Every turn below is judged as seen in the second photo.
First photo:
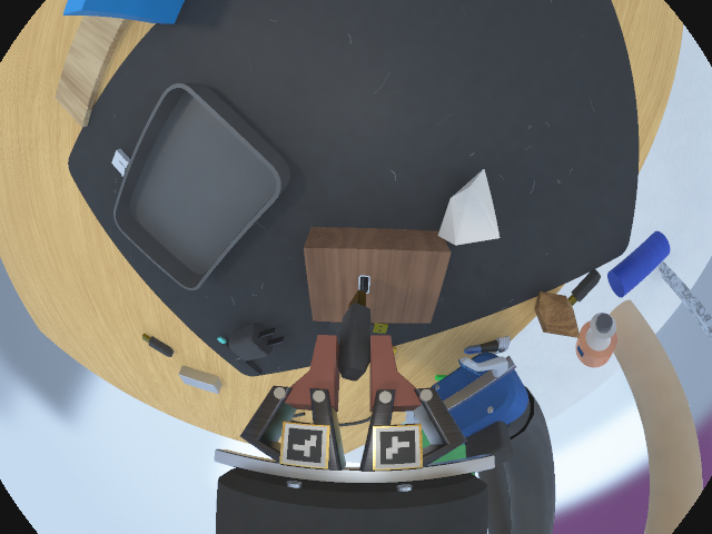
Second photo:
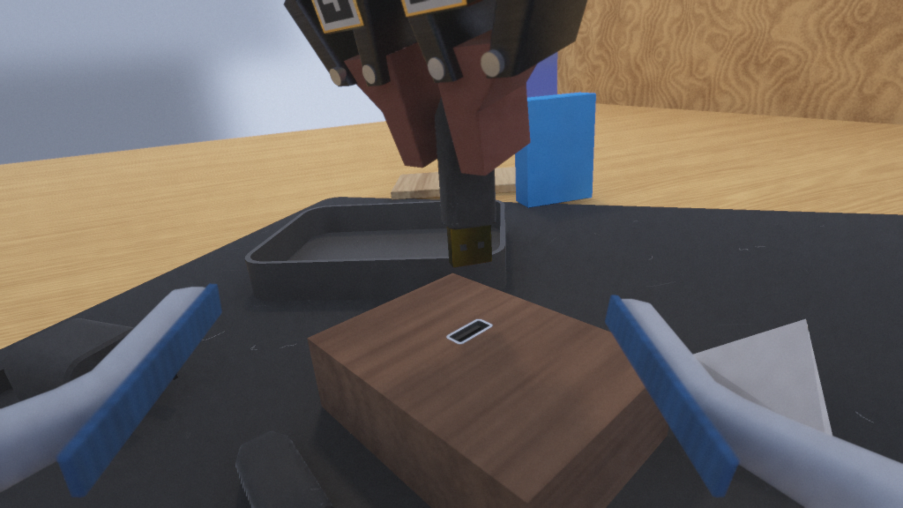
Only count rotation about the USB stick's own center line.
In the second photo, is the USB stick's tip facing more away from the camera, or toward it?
away
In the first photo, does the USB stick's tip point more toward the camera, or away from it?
away
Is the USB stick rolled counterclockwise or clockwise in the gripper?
clockwise
